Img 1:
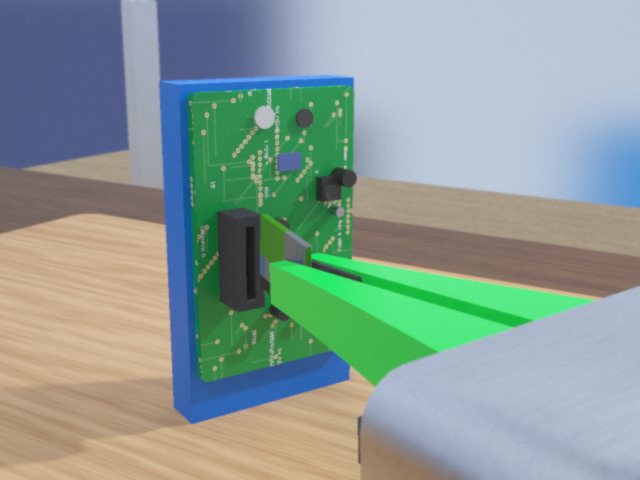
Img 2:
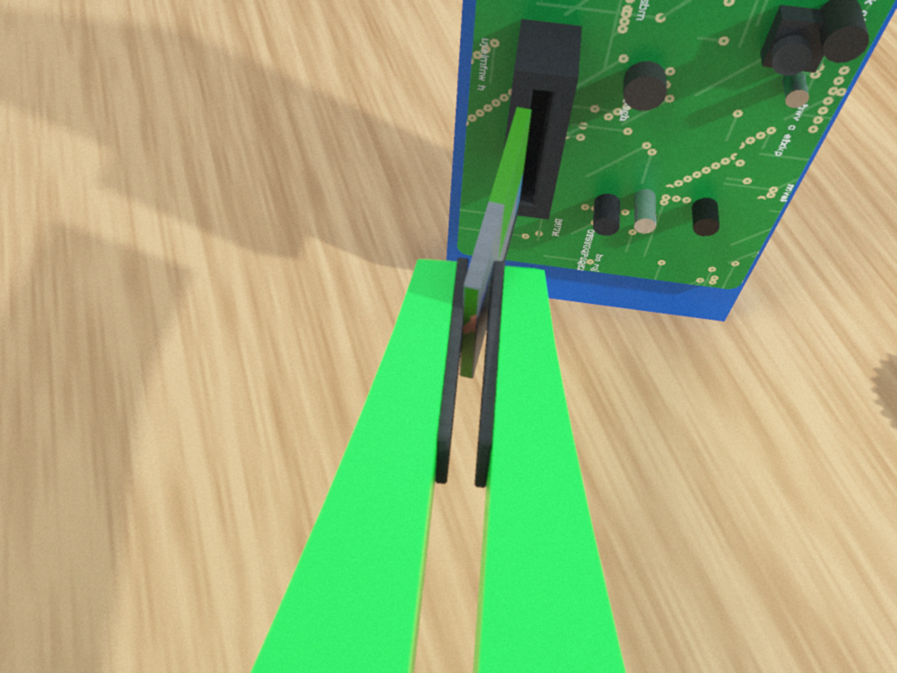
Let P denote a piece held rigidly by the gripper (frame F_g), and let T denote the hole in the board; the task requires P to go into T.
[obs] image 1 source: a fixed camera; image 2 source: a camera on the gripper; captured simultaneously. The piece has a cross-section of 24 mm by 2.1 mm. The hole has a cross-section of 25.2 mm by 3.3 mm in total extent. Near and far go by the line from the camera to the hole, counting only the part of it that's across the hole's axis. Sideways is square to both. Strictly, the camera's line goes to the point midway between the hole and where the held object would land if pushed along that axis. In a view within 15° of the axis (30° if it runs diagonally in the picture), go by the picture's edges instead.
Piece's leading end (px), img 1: (263, 250)
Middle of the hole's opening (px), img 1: (250, 264)
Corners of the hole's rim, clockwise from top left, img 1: (245, 227), (254, 226), (255, 299), (247, 301)
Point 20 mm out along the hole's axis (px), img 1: (282, 279)
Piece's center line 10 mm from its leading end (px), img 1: (275, 260)
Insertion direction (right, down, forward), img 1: [-0.55, -0.22, 0.80]
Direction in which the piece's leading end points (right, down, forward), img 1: [-0.45, -0.31, 0.84]
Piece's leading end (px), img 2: (517, 165)
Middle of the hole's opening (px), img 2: (533, 151)
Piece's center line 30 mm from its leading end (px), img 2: (472, 324)
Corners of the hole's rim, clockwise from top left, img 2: (532, 90), (553, 93), (533, 204), (515, 202)
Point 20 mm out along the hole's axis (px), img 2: (523, 237)
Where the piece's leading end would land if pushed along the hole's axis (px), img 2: (523, 112)
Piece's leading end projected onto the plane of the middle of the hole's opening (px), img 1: (243, 241)
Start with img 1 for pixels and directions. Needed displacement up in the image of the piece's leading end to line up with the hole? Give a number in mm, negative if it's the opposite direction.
-5.7
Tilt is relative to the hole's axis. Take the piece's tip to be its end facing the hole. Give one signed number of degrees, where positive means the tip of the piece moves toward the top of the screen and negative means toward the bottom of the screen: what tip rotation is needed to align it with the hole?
-7.3
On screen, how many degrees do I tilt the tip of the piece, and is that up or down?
7.3°, down
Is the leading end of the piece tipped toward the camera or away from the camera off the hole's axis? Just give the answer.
Away
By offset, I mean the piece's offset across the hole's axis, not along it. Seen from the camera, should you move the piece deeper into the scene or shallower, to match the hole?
Deeper
